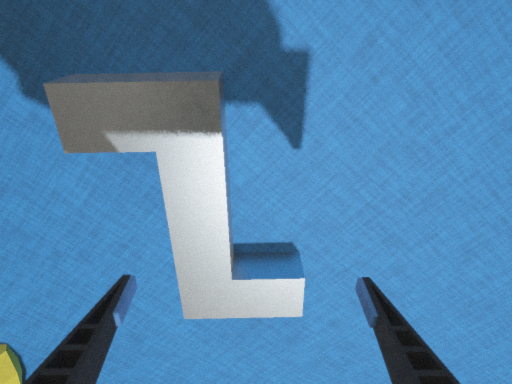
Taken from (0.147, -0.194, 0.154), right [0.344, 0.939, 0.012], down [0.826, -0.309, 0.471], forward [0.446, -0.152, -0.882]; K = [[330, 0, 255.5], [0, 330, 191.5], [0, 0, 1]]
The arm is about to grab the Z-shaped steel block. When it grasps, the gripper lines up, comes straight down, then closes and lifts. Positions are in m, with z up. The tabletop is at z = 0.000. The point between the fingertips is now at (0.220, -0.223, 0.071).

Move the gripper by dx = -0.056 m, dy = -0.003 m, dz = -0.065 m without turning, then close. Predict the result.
A finger hits the Z-shaped steel block on the way in.

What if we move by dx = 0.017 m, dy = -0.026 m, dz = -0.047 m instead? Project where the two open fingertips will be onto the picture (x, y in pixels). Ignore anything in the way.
(136, 251) and (285, 253)

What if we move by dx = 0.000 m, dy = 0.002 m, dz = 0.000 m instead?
(141, 279) and (361, 281)
